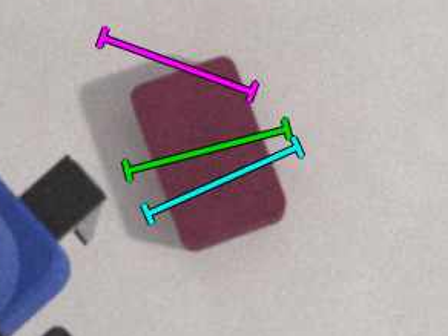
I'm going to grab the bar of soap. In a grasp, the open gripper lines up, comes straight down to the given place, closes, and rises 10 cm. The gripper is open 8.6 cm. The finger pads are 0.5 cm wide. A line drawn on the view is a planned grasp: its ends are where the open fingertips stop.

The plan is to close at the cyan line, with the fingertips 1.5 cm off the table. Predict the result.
It's held firmly, and lifts cleanly.
